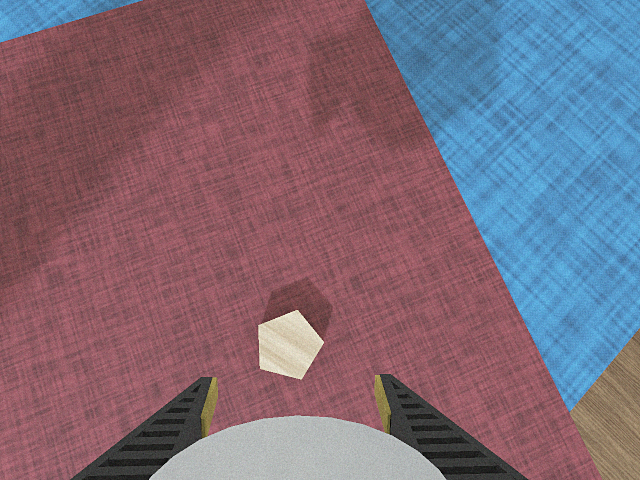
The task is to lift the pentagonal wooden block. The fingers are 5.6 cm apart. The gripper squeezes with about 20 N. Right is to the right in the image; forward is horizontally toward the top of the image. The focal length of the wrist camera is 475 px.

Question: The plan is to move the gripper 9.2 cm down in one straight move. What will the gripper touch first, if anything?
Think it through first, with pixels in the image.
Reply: Path of the gripper's tip: (296, 385) to (296, 375)
Height above the table: 12.2 cm to 3.0 cm
Nothing is in the way.
Answer: Nothing

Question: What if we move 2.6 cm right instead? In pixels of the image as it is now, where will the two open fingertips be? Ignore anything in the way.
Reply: (290, 386) and (444, 383)

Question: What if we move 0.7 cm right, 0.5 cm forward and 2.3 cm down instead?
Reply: (245, 370) and (382, 368)
